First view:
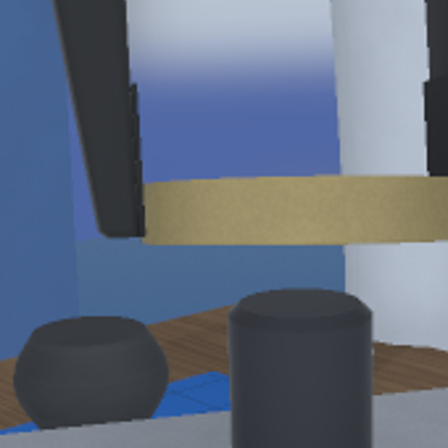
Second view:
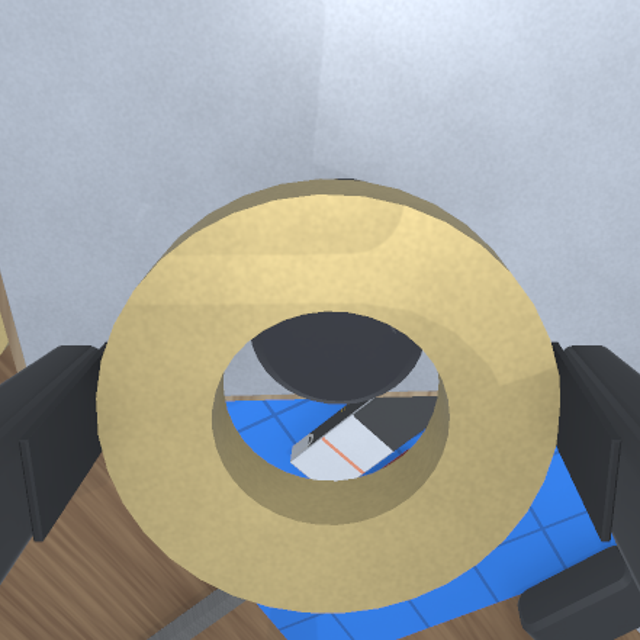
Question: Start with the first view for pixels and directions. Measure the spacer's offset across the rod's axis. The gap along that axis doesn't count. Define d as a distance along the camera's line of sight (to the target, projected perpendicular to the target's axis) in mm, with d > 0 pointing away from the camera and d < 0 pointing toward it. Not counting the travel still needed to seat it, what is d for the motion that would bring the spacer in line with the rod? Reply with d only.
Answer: 0.8

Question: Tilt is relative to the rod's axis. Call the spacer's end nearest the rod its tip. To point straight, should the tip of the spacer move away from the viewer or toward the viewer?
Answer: away

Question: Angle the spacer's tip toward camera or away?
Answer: away
